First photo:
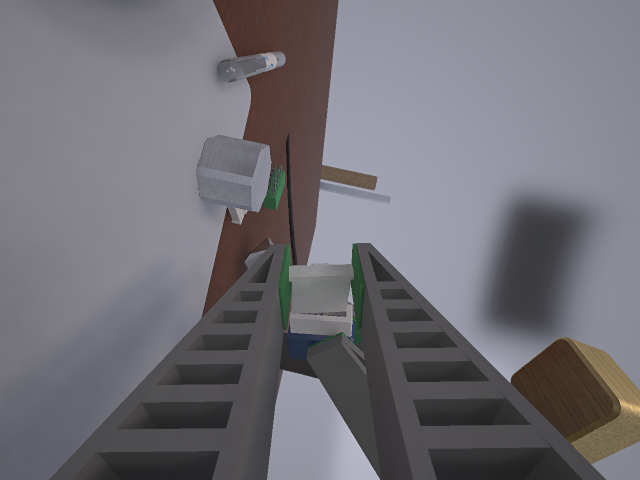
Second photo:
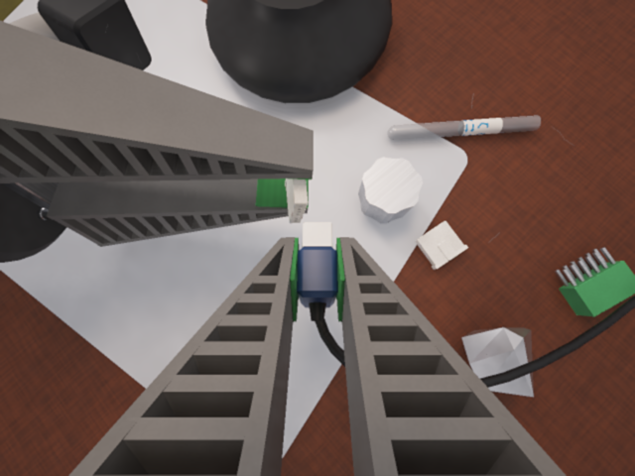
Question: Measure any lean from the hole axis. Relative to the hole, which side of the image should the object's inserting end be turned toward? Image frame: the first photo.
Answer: Right
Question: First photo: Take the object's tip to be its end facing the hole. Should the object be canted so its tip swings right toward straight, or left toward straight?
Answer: Right
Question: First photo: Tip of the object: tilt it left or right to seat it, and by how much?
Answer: Right by 3°
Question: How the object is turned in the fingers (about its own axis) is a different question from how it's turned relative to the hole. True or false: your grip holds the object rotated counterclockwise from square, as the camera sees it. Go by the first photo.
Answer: True
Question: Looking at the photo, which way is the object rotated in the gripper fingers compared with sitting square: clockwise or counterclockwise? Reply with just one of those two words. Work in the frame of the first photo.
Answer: counterclockwise
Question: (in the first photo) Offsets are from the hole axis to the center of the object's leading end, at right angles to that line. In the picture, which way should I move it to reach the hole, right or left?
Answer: right
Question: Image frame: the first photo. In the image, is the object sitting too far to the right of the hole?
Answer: No
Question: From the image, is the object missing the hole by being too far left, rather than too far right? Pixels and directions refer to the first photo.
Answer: Yes
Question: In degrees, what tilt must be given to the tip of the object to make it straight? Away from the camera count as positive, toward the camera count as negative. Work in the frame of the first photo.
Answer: -6°
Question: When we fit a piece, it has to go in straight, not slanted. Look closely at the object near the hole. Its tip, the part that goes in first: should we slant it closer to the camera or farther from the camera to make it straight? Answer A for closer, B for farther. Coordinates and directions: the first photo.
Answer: A
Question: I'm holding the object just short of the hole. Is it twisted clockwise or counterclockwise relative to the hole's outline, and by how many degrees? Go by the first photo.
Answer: Counterclockwise, 11 degrees.
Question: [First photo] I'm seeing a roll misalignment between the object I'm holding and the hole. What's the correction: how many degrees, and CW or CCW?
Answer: 11° CW
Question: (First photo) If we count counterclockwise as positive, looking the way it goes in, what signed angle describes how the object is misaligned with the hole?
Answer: 11°
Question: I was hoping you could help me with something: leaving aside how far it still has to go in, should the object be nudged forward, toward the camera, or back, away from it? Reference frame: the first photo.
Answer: back
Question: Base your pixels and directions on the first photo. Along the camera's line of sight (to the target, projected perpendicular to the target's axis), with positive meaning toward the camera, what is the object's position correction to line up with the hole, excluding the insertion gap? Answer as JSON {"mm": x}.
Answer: {"mm": -8}
